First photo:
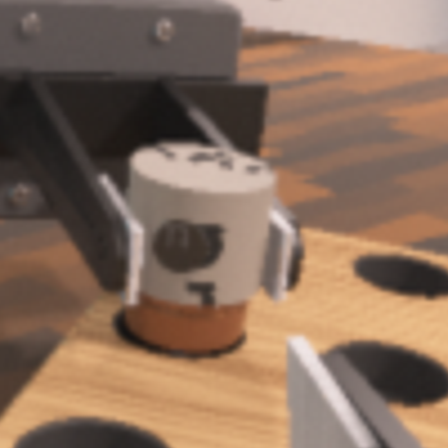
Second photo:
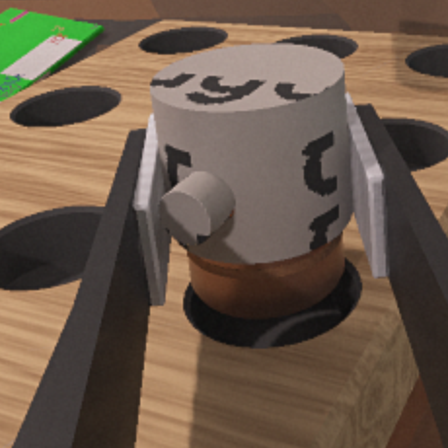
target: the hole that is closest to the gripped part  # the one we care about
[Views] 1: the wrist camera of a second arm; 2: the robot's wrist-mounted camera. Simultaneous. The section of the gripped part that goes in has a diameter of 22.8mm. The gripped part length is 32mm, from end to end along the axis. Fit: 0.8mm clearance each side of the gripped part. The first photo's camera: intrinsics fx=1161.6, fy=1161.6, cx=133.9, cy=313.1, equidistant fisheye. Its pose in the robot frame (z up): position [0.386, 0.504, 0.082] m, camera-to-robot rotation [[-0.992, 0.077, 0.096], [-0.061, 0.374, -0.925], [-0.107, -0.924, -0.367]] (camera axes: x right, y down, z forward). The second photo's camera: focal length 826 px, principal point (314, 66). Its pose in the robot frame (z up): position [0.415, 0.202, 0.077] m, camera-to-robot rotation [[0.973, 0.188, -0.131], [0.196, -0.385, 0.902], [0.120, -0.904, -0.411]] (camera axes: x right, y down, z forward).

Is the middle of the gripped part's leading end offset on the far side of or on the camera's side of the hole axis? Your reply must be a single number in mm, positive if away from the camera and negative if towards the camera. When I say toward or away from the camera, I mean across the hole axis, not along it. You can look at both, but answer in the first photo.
-1.8
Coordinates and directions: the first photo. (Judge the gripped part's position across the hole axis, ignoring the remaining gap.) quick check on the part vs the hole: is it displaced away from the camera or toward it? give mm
toward the camera, 1.8 mm
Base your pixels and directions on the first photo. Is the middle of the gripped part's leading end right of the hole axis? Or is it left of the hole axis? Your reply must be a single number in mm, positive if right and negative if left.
1.0
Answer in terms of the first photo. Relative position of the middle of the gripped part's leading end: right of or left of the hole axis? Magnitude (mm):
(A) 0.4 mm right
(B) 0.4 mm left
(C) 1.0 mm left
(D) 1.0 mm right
D
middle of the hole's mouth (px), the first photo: (178, 327)
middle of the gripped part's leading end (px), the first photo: (184, 325)
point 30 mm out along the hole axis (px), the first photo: (196, 180)
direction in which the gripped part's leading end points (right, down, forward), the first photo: [-0.09, 0.90, 0.42]
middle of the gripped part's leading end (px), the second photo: (268, 273)
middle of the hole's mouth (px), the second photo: (272, 289)
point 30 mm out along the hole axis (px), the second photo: (252, 100)
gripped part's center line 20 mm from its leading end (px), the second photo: (255, 150)
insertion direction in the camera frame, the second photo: [0.07, 0.94, 0.33]
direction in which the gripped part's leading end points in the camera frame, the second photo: [0.07, 0.94, 0.33]
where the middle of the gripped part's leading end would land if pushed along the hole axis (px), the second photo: (269, 282)
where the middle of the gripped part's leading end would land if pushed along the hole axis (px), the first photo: (183, 332)
